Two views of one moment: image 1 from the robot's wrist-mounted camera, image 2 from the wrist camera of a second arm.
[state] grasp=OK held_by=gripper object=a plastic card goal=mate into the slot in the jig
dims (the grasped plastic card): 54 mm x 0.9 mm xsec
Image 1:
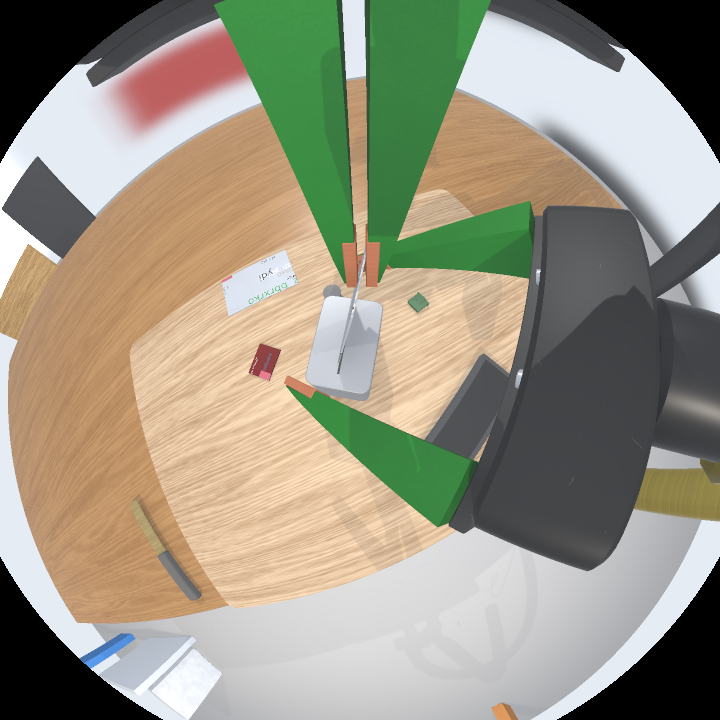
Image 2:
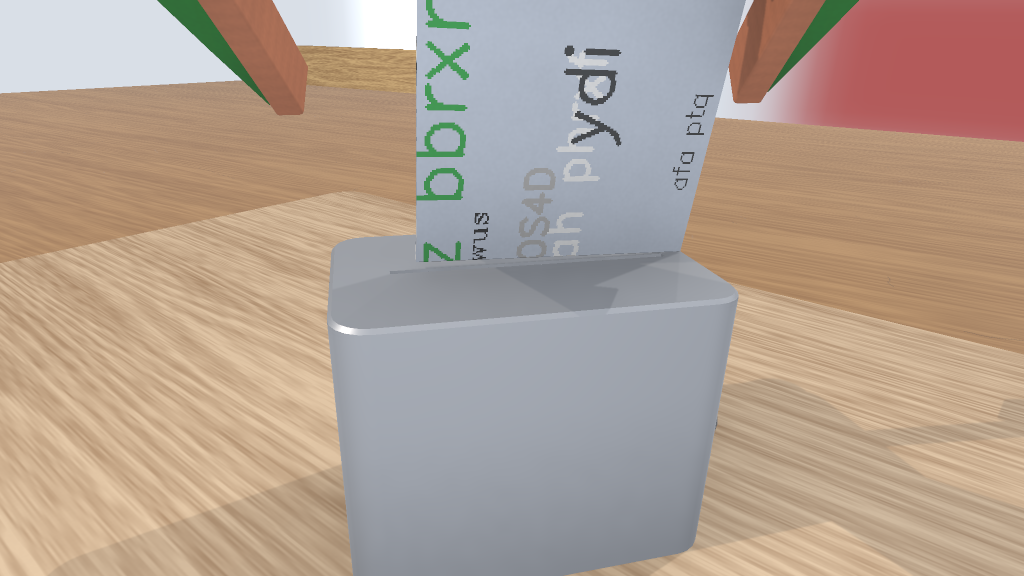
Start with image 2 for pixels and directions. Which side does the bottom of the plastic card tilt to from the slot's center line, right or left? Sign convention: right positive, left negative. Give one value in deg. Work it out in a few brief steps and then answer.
Bottom at (554, 255)
30 mm back along its center line: (576, 101)
If it were straight, that would be at (562, 96)
The difference has a component of 12.7 px right
At about 5.77 px/mm, that's 12.7 / 5.77 = 2.2 mm
Its rear end leans asin(2.2 / 30) = 4° that way, so its bottom points left
Final answer: -4

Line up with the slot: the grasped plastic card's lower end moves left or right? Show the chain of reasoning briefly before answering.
Bottom at (554, 255), slot at (533, 263)
Gap along the axis ≈ 0.8 mm
Pushed straight in, it lands at (554, 259)
Its miss has a component of 20.3 px right
Scale that way ≈ 5.14 px/mm
Offset = 20.3 / 5.14 = 3.9 mm
Final answer: Left

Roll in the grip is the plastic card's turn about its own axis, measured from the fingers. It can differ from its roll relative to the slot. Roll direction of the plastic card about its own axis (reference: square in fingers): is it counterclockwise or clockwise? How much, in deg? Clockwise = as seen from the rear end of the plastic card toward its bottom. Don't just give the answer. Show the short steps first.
Across its bottom, its midline runs from (423, 261) to (673, 251)
Square in the fingers, that would run from (429, 275) to (660, 239)
So it's rolled about 11° clockwise
Final answer: Clockwise, 11°

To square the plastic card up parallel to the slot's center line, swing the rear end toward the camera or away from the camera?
Away

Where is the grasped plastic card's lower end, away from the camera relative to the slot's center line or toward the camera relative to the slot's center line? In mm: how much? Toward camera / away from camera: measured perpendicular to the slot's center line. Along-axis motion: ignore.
Away, 2.6 mm

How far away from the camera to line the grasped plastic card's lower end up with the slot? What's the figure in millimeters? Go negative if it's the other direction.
-2.6

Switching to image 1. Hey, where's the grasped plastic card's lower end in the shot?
(345, 330)

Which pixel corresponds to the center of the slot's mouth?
(345, 337)

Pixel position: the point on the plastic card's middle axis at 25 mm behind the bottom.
(348, 317)

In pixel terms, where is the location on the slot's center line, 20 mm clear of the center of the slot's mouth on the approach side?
(343, 327)

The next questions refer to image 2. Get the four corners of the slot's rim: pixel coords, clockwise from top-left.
(394, 270), (657, 253), (661, 256), (394, 273)

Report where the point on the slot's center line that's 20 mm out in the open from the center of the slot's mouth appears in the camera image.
(537, 159)

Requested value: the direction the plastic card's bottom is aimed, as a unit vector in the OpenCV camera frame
[-0.08, 0.85, 0.53]

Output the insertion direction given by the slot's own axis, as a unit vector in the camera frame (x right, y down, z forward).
[-0.02, 0.92, 0.38]

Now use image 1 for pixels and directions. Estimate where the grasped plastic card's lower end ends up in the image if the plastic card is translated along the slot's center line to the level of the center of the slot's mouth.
(345, 331)

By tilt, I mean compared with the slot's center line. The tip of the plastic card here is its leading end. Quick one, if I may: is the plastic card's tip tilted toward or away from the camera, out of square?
Away

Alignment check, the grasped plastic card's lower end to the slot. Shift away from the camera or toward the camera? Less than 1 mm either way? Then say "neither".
Toward
